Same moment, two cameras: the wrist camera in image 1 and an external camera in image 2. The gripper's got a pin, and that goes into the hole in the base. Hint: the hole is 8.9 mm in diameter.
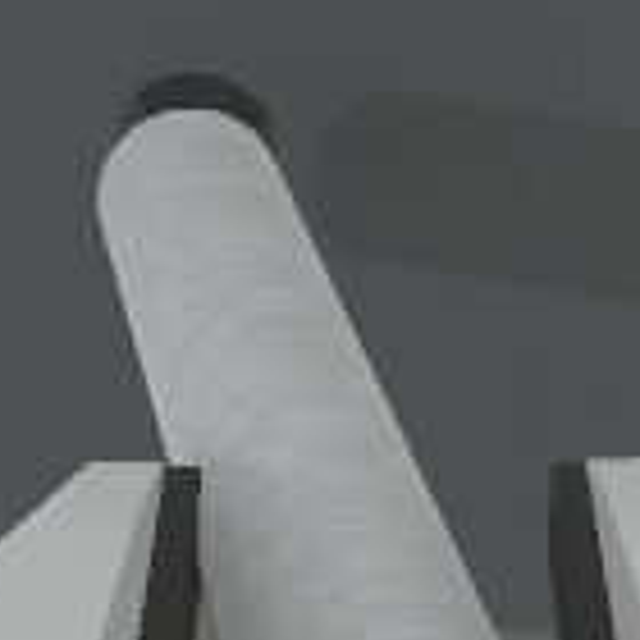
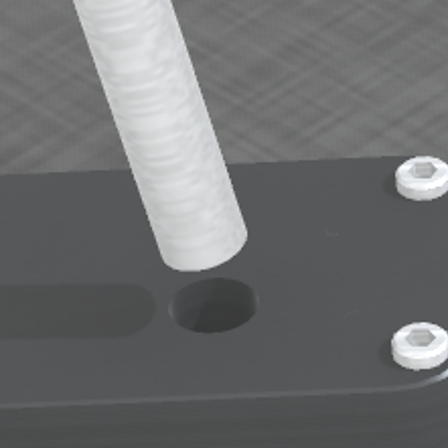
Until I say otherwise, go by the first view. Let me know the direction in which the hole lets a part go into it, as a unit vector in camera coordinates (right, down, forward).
[0.01, -0.44, 0.90]
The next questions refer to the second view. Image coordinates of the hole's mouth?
[213, 305]
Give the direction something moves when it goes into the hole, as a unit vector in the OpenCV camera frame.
[0.09, 0.77, 0.63]
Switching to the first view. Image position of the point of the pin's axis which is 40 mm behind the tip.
[329, 569]
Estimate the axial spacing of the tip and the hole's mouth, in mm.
8 mm
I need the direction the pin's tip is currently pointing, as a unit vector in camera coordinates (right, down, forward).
[-0.17, -0.45, 0.88]
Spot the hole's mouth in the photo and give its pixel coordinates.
[194, 161]
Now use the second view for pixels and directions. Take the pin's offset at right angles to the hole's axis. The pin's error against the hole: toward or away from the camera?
Toward
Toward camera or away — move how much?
1 mm away from the camera.
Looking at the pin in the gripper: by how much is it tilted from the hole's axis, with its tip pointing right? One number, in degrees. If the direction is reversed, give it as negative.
10
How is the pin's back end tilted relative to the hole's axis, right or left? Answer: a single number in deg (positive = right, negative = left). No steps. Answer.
-10
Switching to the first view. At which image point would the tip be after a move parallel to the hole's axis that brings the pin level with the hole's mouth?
[198, 147]
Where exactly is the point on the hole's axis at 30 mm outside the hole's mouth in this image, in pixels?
[155, 381]
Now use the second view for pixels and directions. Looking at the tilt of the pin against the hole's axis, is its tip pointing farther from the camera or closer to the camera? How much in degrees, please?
closer, 1°
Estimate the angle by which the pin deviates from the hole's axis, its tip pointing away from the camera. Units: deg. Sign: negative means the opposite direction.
-1
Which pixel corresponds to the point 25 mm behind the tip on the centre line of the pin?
[133, 33]
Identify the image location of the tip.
[204, 243]
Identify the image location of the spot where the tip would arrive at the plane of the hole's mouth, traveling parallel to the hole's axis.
[211, 309]
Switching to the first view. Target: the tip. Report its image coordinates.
[189, 197]
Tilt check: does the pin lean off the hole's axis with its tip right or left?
left
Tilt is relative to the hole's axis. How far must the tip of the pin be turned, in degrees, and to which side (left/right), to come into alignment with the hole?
10 degrees, right
